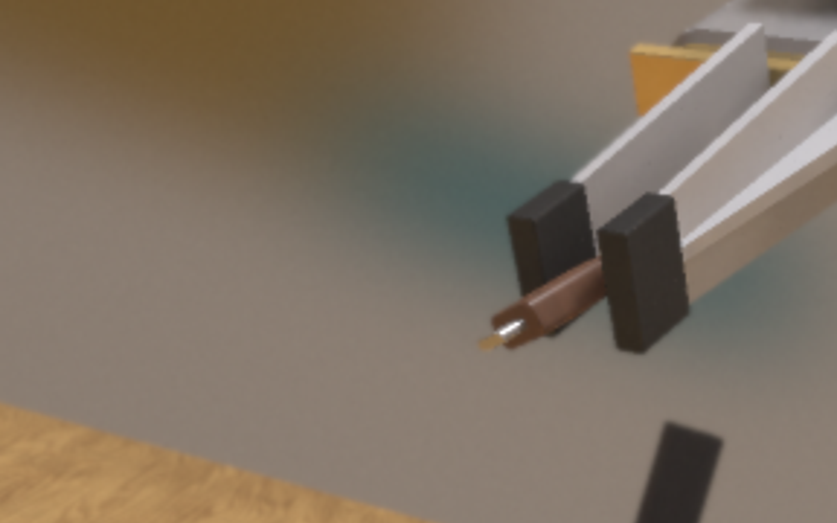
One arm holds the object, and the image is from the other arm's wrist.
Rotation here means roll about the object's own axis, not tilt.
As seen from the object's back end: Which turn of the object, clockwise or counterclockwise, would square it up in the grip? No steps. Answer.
counterclockwise

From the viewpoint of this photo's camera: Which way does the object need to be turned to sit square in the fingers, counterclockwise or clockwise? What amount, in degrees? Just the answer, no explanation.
clockwise, 29.4°
